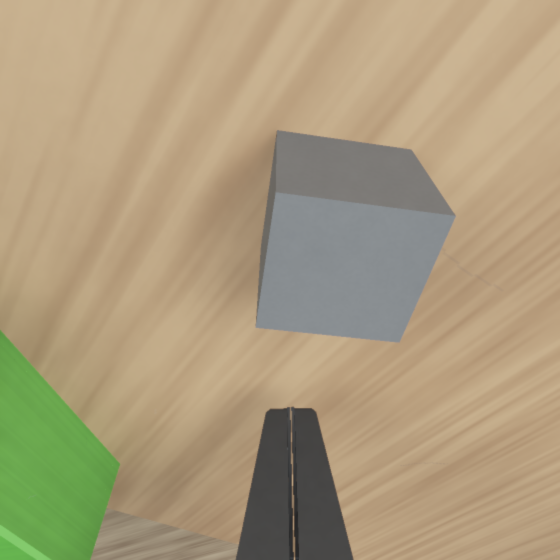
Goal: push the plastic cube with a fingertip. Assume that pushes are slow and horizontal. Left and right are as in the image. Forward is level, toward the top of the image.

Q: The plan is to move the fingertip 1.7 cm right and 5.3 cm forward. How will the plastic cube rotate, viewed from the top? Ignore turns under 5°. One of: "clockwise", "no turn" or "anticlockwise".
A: anticlockwise
